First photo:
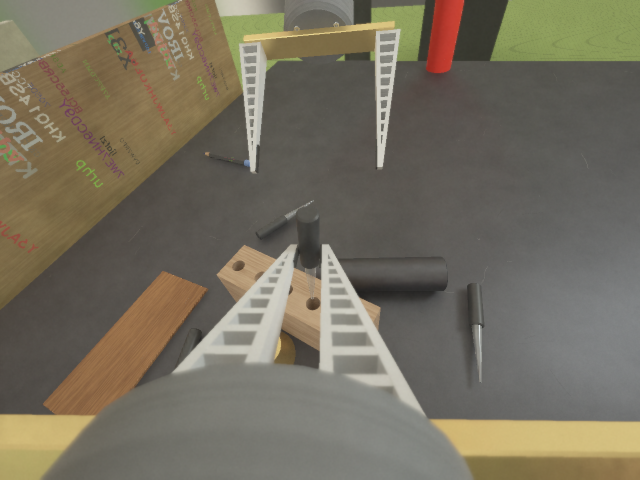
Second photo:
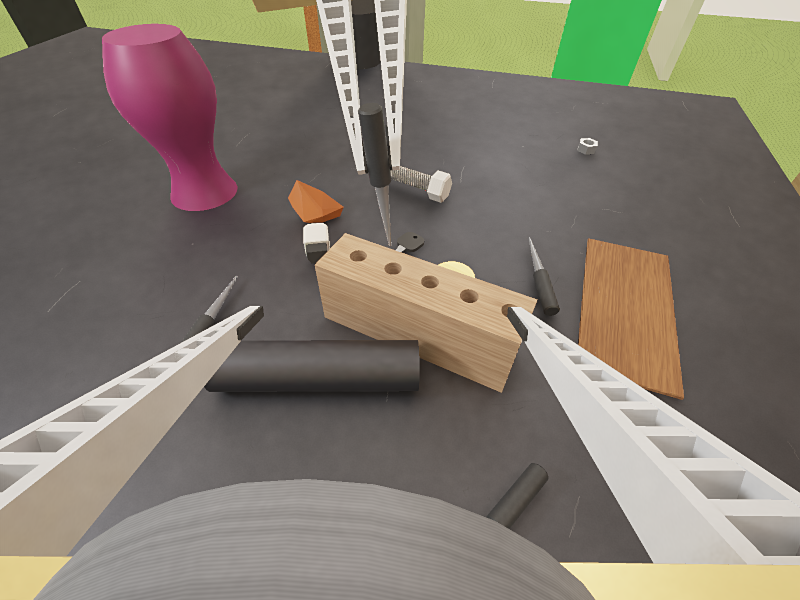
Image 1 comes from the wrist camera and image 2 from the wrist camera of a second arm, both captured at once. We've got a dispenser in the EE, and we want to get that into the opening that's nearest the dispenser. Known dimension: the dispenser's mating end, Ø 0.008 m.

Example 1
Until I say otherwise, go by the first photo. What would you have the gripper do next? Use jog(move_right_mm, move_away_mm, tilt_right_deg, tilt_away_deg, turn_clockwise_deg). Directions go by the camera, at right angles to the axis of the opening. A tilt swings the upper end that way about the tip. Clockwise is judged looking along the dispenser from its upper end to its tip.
jog(-0.4, 4.7, -6, 1, 0)
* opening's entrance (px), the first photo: (313, 303)
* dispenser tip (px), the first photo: (312, 298)
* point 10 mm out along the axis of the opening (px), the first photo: (311, 297)
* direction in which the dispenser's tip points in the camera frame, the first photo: [0.01, 0.65, 0.76]
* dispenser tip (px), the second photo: (390, 245)
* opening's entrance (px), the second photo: (393, 268)
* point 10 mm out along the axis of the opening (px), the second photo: (393, 257)
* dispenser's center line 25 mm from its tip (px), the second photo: (385, 213)
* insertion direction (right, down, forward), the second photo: [-0.01, 0.67, 0.74]
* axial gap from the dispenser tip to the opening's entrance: 16 mm
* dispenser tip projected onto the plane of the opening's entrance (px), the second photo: (390, 264)
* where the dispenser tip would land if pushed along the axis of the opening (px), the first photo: (315, 308)
